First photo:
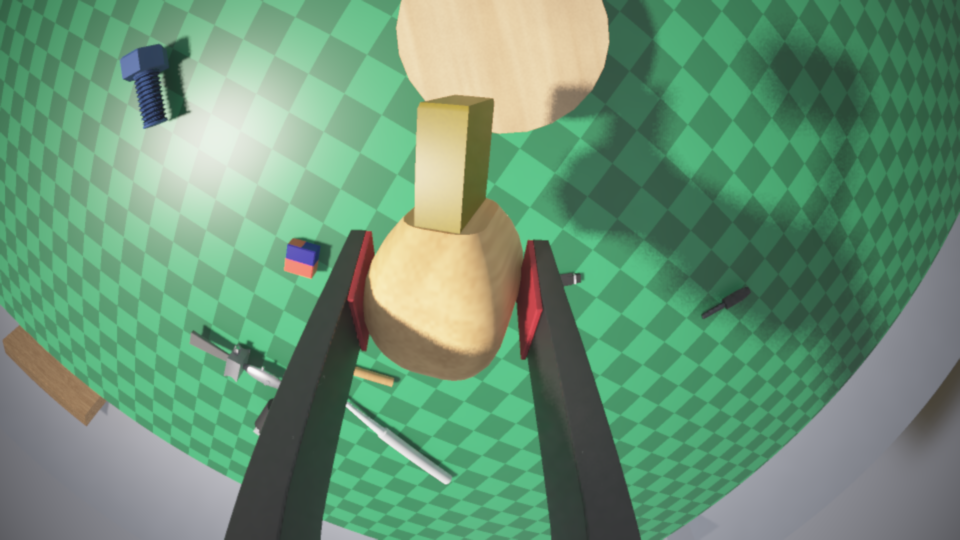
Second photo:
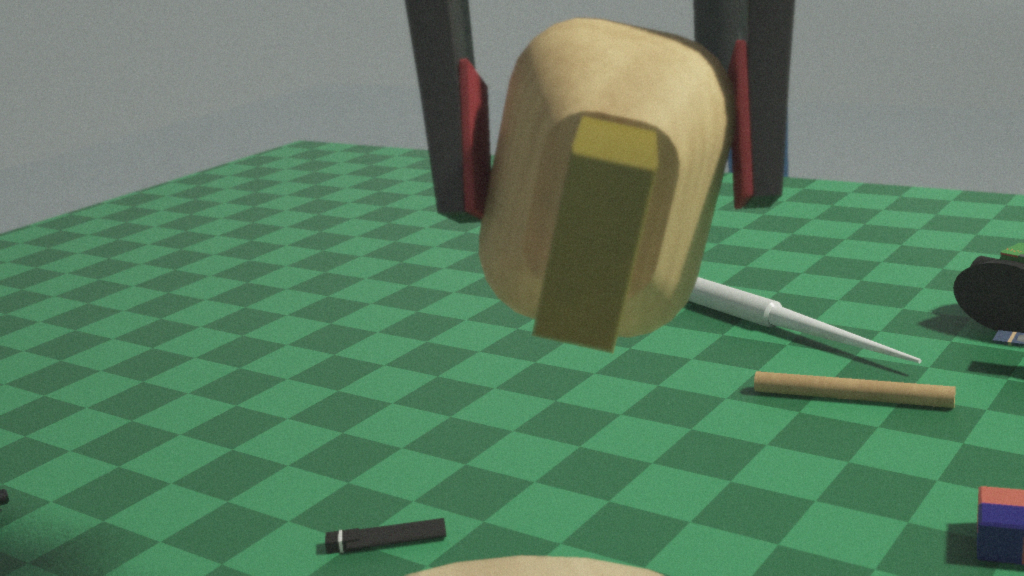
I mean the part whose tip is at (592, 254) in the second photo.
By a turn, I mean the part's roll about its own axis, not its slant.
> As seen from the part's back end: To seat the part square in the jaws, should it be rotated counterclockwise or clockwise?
Clockwise
